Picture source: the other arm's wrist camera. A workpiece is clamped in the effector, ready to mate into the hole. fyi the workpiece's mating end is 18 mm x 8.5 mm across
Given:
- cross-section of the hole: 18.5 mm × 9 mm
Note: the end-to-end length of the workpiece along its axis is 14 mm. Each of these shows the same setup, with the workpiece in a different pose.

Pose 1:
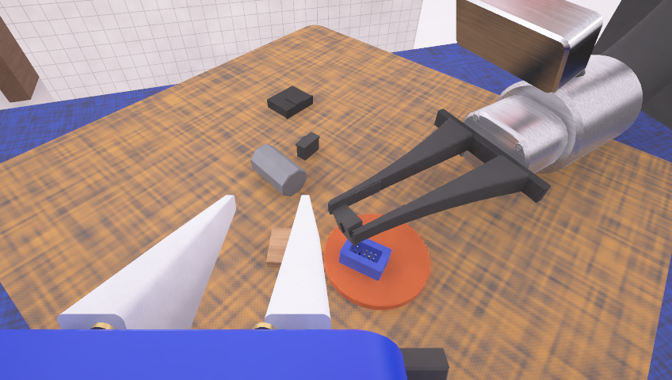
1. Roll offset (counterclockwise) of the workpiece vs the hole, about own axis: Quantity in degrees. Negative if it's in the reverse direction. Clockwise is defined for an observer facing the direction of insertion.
-34
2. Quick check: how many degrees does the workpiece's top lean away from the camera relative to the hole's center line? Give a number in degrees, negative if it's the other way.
9
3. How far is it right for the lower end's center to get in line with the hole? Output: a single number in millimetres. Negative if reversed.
8.7
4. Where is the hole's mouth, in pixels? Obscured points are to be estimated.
(365, 251)
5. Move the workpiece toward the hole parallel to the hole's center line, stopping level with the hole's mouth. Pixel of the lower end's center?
(351, 250)
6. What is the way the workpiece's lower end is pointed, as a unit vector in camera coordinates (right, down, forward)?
[0.29, 0.78, 0.56]

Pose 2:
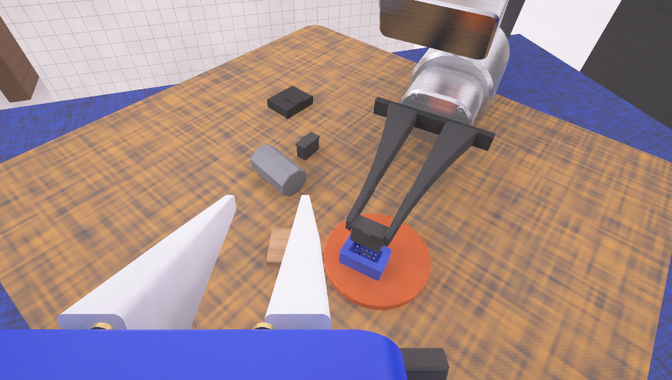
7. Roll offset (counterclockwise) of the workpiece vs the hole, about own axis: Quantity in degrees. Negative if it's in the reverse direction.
0
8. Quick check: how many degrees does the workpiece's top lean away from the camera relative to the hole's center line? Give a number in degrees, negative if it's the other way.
0
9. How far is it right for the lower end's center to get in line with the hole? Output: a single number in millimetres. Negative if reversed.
0.0
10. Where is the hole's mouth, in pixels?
(365, 251)
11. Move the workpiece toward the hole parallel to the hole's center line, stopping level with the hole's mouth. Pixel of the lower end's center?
(365, 251)
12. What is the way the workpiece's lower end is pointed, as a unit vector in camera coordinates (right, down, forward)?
[-0.03, 0.68, 0.74]

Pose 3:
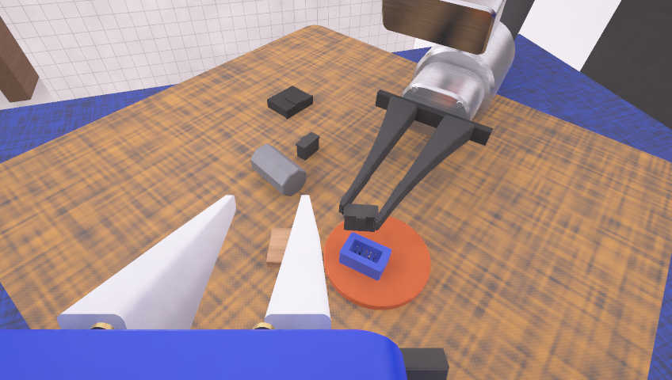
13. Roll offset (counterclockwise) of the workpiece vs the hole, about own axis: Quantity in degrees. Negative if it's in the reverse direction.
24
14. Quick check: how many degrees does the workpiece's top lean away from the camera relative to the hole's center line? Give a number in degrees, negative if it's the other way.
0
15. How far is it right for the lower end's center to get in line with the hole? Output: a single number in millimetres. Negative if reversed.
6.1
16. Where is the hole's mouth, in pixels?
(365, 251)
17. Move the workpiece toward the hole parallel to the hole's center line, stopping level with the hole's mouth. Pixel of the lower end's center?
(357, 235)
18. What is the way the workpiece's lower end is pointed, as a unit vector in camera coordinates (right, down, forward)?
[-0.03, 0.68, 0.73]

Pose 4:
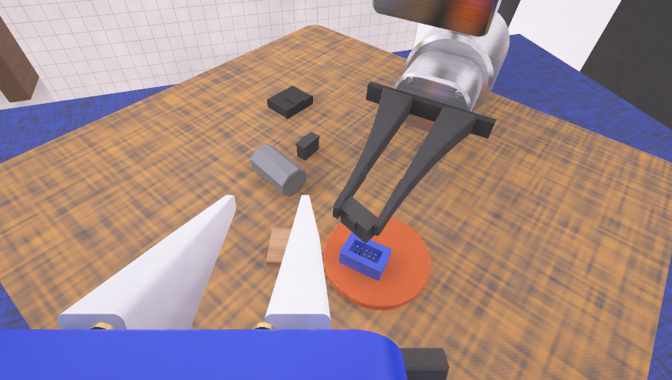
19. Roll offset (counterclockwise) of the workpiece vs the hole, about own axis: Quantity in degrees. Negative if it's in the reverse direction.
-19
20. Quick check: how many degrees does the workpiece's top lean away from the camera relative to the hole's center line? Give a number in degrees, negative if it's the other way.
-6
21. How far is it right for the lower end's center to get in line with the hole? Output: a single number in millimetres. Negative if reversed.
5.9
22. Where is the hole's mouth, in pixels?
(365, 251)
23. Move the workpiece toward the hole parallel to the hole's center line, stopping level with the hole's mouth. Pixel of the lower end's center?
(354, 258)
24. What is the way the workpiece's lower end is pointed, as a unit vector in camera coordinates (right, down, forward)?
[0.03, 0.60, 0.80]

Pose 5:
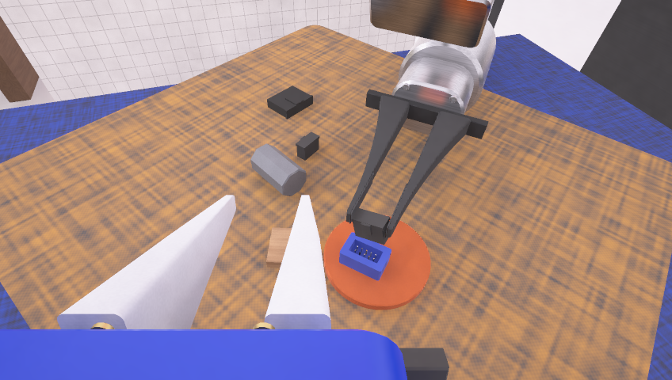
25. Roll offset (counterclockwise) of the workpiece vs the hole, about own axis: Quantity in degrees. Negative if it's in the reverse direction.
-3
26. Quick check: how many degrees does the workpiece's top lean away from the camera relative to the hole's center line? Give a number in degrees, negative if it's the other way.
5
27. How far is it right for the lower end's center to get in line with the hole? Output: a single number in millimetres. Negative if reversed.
-2.5
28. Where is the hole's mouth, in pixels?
(365, 251)
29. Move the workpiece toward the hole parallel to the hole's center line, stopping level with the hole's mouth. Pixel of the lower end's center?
(370, 250)
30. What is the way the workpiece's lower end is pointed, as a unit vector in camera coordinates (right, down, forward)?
[0.19, 0.75, 0.63]

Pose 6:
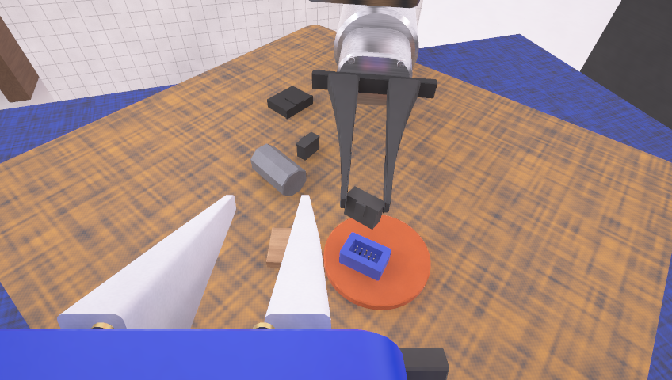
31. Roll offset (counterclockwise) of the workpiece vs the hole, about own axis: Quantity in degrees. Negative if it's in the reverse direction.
-7
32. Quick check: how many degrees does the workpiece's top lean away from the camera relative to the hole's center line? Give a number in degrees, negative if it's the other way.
8
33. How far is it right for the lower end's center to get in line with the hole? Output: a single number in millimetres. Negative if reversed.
5.2
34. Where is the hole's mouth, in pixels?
(365, 251)
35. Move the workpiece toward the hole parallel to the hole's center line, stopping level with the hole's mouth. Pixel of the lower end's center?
(357, 246)
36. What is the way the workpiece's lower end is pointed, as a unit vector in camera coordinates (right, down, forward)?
[-0.12, 0.76, 0.64]
